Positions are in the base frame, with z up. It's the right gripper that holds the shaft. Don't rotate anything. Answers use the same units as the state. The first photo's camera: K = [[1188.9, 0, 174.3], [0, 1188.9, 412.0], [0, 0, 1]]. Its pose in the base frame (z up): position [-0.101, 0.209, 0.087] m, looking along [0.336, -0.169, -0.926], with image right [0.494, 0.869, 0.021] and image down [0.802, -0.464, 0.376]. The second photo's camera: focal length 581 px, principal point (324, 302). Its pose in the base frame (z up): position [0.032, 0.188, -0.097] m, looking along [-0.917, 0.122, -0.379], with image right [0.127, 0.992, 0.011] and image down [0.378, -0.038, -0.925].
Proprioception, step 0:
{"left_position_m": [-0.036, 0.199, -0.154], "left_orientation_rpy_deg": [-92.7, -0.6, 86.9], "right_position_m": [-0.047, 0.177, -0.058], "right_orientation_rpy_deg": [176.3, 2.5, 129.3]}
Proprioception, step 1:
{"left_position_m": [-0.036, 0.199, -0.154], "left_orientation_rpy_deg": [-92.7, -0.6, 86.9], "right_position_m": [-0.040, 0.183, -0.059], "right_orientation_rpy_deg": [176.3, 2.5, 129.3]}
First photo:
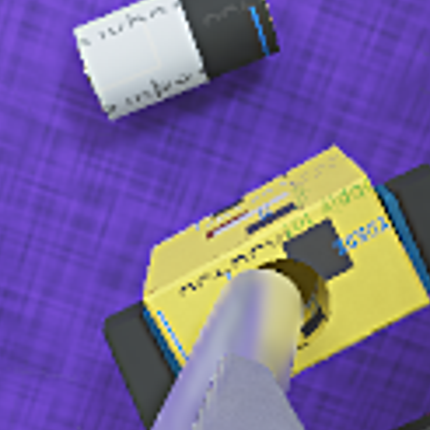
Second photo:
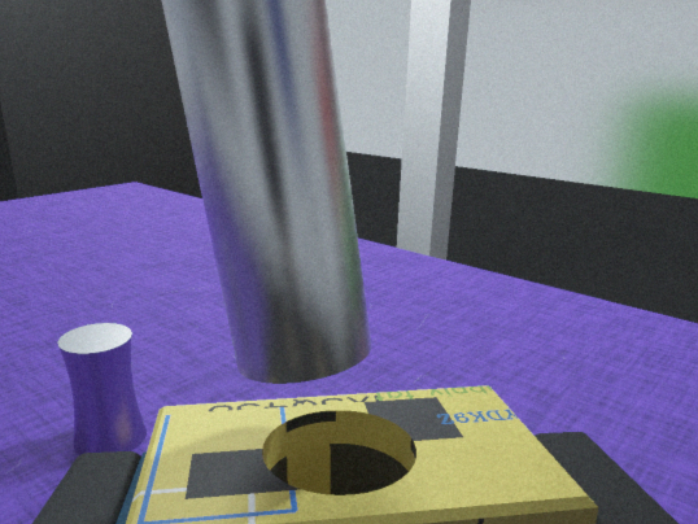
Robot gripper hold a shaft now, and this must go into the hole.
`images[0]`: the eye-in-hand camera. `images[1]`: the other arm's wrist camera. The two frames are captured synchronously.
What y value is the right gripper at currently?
0.183
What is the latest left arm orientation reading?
[-92.7, -0.6, 86.9]
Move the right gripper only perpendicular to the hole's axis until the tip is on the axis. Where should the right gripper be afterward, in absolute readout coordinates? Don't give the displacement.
[-0.036, 0.187, -0.059]
